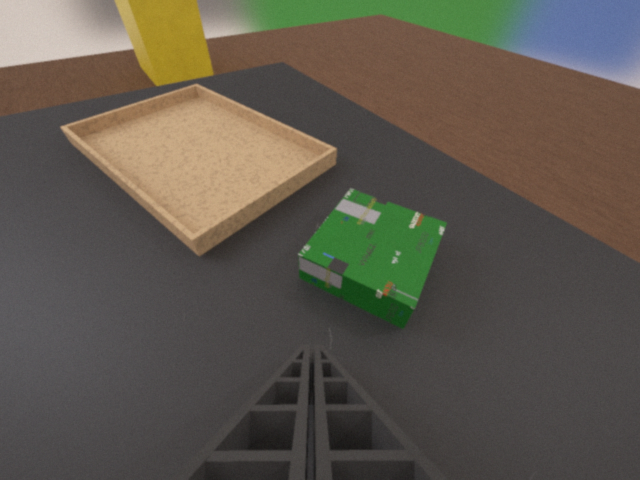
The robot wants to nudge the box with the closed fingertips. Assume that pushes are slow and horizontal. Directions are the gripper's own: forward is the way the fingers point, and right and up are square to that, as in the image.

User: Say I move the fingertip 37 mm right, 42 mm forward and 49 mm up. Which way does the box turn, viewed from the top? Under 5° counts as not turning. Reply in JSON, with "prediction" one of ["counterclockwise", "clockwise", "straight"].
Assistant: {"prediction": "straight"}

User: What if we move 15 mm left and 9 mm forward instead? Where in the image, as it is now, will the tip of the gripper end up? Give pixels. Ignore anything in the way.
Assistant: (283, 355)
